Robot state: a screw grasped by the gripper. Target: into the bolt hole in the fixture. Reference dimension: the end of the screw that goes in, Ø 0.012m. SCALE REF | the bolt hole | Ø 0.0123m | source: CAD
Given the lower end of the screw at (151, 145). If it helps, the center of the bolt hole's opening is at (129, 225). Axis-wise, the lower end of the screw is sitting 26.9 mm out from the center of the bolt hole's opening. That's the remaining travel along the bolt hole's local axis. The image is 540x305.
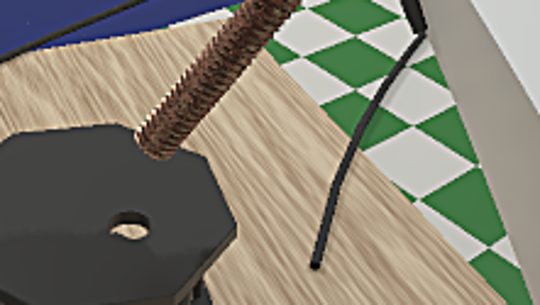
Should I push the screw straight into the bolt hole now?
No. Tilt the screw's rear end 33° left, pivoting on its leading end. Move the screw 0.59 cm left and 0.19 cm to the near side. Then push it straight in.

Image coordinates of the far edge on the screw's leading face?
(152, 132)

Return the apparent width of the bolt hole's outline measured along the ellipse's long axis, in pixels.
43 px

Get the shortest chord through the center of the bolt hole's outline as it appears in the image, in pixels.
28 px

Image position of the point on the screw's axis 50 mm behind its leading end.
(264, 11)

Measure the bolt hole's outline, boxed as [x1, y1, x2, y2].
[107, 211, 151, 239]

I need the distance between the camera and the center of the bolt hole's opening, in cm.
27.0 cm

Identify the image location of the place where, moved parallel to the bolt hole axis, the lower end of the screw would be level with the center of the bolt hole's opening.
(150, 220)
